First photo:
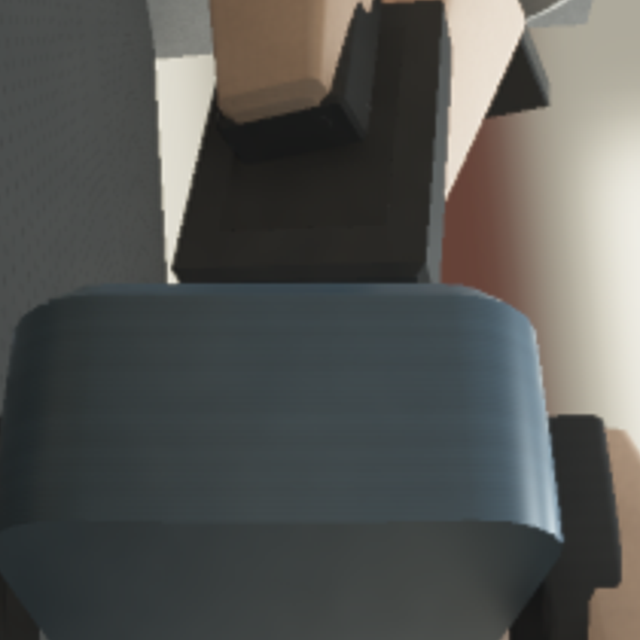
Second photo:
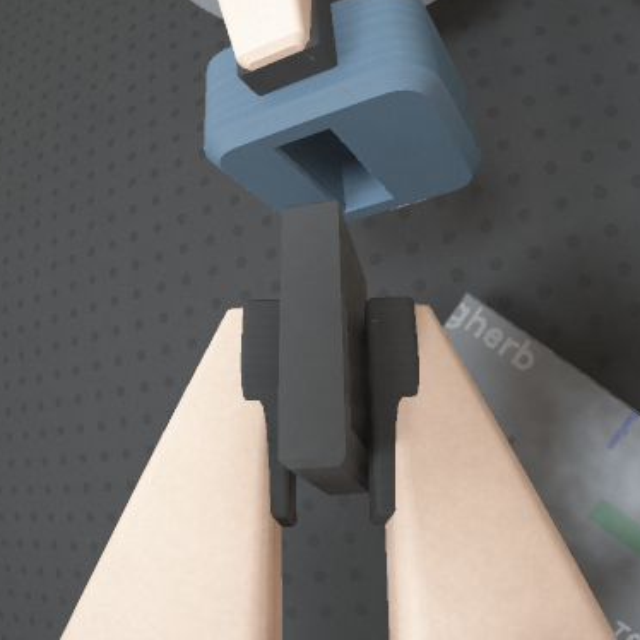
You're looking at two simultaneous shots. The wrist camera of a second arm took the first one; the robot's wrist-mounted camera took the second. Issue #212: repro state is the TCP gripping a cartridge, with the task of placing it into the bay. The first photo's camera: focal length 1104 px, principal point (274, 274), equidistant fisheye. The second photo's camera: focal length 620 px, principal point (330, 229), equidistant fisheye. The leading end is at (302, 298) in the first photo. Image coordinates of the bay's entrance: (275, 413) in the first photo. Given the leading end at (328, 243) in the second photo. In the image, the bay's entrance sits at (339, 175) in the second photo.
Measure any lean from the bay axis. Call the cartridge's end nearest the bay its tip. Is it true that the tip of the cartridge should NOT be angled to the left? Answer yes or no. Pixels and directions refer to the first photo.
yes
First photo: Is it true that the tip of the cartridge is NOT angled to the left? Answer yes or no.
no
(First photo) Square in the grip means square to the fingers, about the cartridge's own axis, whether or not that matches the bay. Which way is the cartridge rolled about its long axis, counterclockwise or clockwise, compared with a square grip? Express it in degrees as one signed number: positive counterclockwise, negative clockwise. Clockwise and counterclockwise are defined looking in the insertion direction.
+12
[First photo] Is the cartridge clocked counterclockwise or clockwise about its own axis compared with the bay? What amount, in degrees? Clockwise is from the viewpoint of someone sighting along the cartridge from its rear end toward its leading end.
14° clockwise
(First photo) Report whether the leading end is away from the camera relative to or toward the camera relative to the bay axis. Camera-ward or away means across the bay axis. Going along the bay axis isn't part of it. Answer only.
away
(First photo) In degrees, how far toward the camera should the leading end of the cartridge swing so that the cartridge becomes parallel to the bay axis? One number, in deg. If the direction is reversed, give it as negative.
0
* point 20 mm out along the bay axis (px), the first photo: (275, 219)
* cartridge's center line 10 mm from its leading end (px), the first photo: (315, 211)
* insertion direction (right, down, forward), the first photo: [0.00, 0.83, -0.56]
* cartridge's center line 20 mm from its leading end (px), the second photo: (330, 368)
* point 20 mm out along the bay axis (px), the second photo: (351, 291)
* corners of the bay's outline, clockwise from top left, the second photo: (277, 148), (330, 130), (391, 197), (346, 211)
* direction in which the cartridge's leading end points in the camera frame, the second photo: [-0.02, -0.84, 0.54]
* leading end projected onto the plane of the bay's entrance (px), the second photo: (321, 172)
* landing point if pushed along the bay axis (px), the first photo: (304, 422)
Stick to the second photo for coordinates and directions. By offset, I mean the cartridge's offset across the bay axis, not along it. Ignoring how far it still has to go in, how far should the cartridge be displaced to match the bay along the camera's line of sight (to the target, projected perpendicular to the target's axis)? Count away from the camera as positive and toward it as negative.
+1.5 mm
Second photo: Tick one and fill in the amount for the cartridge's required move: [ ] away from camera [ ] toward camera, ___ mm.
Away from camera, 1.5 mm
